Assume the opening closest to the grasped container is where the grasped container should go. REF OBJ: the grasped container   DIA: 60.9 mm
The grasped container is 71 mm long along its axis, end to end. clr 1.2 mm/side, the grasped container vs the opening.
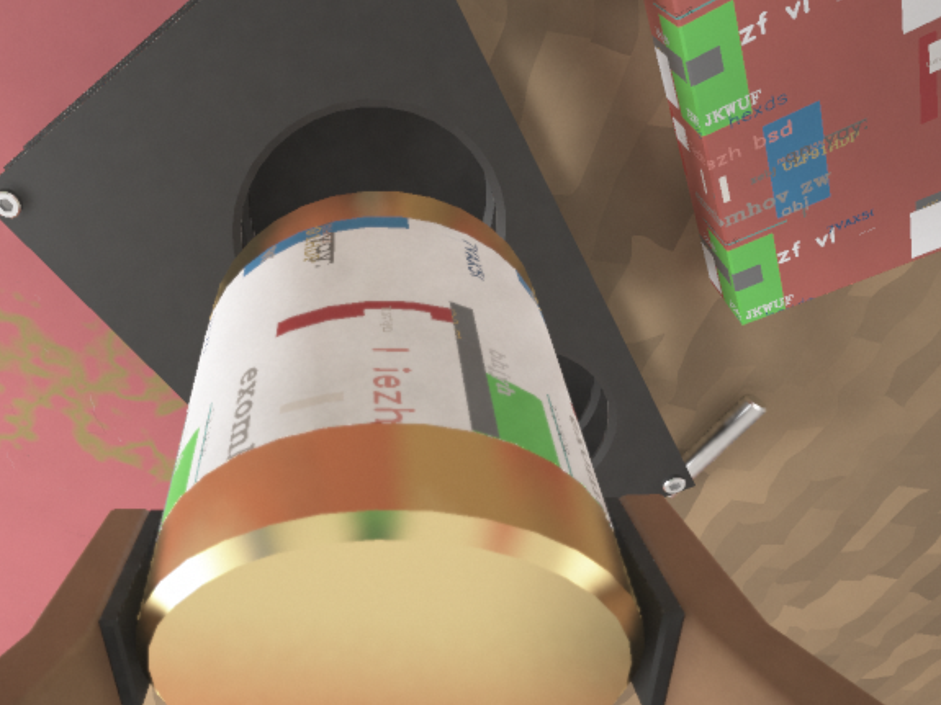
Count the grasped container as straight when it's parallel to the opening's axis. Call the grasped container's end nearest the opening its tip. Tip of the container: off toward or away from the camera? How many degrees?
Toward, 3°
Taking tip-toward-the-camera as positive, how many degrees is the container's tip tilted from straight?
3 degrees
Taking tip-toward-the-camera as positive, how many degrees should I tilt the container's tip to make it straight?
-3 degrees
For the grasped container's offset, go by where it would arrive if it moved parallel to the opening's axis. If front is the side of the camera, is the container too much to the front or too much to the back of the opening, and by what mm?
Too much to the front, 5.3 mm.
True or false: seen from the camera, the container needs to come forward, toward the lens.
False
